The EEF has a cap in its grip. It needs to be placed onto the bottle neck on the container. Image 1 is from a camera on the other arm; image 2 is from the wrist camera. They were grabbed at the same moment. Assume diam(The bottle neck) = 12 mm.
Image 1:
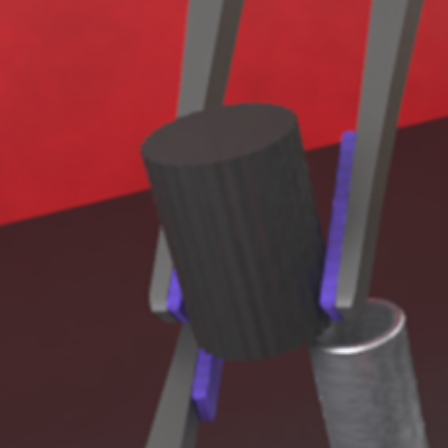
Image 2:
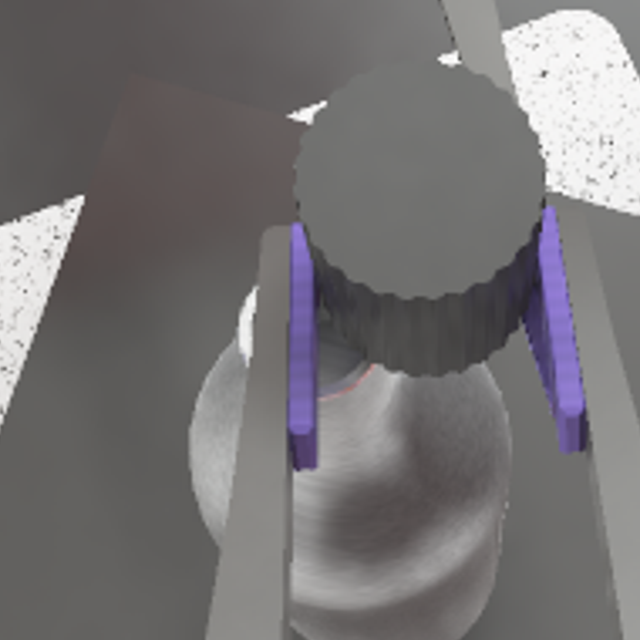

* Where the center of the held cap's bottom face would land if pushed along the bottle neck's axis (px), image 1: [271, 338]
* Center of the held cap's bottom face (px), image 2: [426, 273]
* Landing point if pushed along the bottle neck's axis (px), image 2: [427, 281]
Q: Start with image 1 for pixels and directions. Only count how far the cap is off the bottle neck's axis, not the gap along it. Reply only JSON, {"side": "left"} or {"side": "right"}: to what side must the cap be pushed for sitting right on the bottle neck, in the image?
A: {"side": "right"}
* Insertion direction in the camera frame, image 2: [0.01, 0.28, 0.96]
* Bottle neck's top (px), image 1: [354, 322]
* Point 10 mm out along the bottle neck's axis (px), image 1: [338, 249]
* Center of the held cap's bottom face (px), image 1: [266, 320]
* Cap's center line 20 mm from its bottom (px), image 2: [421, 194]
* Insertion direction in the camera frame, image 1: [0.13, 0.86, 0.49]
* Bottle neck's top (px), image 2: [312, 327]
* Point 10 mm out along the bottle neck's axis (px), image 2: [301, 295]
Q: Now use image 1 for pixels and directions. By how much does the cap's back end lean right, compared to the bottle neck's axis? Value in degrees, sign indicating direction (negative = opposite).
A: 0
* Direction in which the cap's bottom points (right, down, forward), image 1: [0.13, 0.86, 0.49]
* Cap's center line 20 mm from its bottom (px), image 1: [227, 165]
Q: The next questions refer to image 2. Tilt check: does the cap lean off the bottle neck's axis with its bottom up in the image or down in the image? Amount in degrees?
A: 0 degrees
